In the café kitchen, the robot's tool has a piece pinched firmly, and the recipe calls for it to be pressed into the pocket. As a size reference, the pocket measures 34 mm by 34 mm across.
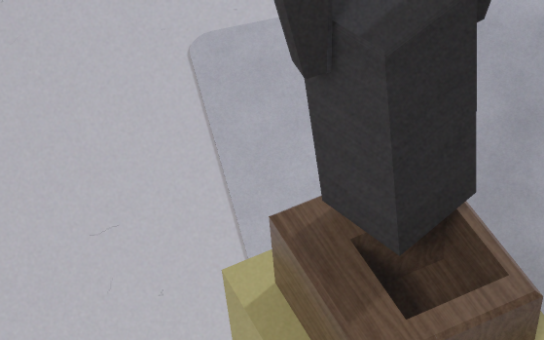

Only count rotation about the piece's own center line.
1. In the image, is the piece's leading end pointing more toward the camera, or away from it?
Away
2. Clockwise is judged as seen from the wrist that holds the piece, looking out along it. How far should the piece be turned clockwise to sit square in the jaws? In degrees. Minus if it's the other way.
18
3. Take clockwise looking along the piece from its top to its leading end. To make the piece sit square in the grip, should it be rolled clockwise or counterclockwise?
Clockwise
